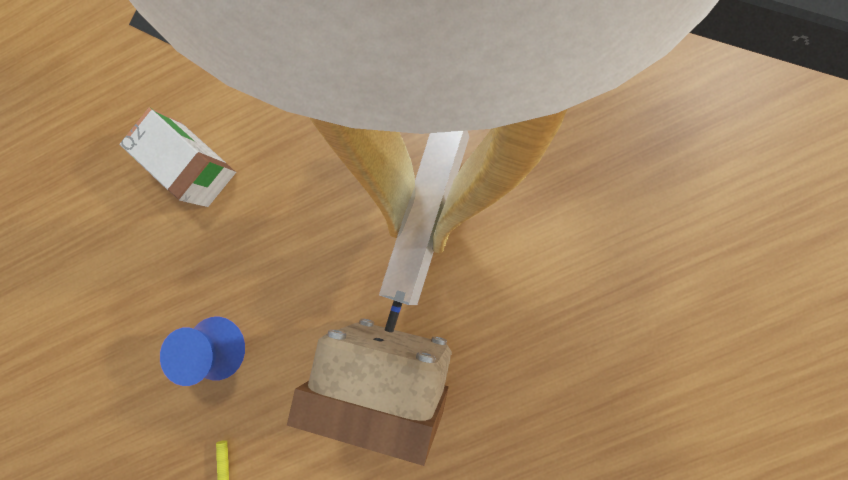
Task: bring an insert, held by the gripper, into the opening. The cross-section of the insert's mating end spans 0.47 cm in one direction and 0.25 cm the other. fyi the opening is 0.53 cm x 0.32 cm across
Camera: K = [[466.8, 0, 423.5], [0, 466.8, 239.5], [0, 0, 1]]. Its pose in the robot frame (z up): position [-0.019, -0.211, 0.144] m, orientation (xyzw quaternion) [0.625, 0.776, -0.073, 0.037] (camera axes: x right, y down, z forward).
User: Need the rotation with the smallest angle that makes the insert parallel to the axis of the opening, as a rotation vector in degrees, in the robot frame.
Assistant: [0, 3, 4]

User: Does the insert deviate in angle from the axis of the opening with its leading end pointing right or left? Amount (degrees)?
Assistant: Left, 5°

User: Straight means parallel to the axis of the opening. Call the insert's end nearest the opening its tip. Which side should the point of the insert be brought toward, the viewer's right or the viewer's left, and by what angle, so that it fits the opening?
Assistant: The viewer's right, 5°
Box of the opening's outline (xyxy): [372, 337, 384, 341]

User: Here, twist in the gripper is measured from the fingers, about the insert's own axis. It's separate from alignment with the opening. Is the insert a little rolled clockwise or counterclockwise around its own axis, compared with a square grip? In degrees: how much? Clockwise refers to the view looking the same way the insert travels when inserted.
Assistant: Unclear from this view: somewhere between 28° clockwise and 6° counterclockwise. I'd look again from closer, or from another side.
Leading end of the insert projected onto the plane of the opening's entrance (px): [386, 339]

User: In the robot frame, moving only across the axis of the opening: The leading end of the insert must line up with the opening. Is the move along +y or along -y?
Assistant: -y
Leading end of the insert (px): [388, 331]

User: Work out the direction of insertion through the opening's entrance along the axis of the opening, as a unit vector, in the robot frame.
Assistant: [1.00, 0.00, 0.00]
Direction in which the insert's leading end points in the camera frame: [-0.30, 0.95, -0.07]
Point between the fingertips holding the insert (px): [424, 223]
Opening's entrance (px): [378, 339]

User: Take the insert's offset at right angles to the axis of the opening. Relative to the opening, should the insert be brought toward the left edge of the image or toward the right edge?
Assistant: It should be brought toward the left edge.

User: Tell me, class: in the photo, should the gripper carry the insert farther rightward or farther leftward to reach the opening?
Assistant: It should carry it farther leftward.
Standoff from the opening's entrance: 2.9 mm

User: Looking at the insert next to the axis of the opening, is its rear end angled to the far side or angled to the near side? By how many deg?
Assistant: Far side, 2°

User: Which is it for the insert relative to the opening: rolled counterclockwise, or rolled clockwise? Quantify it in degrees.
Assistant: Can't tell exactly from this view: probably between 30° clockwise and 4° counterclockwise. I'd look again from closer, or from another side.
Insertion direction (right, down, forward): [-0.22, 0.98, -0.03]
